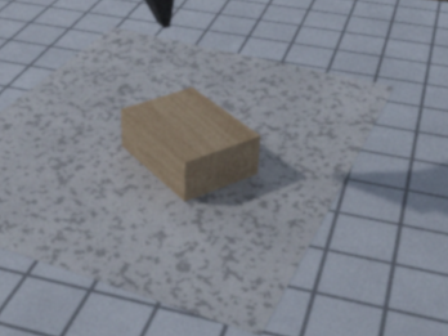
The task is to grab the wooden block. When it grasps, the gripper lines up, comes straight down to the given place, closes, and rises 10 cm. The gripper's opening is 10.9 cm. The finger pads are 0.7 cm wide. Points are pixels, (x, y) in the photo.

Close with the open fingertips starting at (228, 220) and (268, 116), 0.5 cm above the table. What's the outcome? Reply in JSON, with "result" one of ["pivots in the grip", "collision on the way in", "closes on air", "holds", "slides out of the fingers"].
{"result": "slides out of the fingers"}
